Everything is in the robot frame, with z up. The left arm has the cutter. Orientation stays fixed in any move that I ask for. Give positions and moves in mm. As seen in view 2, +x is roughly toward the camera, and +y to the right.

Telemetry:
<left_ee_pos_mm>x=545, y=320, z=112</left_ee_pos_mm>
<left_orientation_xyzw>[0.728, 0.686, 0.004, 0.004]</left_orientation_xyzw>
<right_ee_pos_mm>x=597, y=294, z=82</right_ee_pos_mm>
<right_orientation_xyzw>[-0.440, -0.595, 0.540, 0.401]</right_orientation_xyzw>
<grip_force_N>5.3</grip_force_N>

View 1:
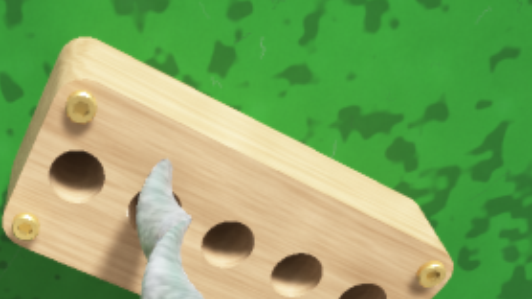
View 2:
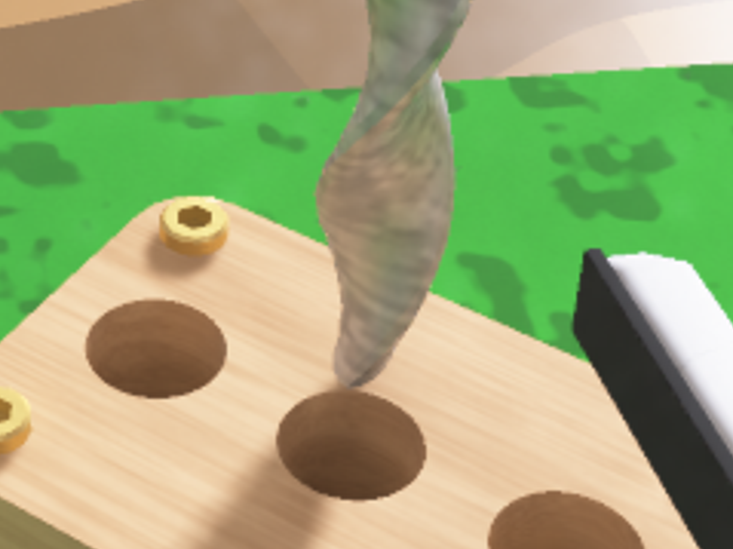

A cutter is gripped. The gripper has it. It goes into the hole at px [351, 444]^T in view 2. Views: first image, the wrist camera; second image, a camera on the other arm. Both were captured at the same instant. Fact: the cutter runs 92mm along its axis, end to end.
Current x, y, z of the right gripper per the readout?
x=597, y=294, z=82
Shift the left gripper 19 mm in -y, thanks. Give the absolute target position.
x=545, y=301, z=112
